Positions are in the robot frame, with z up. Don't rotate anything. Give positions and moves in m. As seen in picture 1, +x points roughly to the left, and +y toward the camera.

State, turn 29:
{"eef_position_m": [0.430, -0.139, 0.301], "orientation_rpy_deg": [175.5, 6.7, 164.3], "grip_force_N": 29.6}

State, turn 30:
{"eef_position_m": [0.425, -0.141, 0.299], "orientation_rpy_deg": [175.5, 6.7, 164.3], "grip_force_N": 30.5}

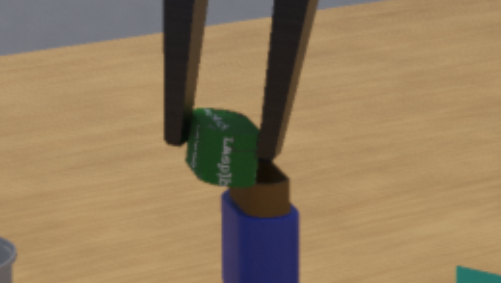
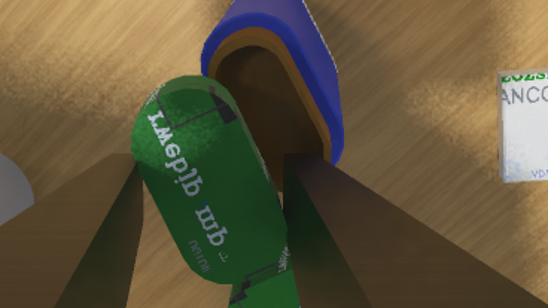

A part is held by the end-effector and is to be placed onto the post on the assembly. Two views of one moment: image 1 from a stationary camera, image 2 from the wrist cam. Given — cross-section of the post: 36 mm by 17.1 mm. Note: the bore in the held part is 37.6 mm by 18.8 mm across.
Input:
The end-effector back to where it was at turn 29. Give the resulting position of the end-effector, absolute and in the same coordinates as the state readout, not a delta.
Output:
[0.430, -0.139, 0.301]
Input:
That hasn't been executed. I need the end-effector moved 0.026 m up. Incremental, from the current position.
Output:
[0.000, 0.000, 0.026]
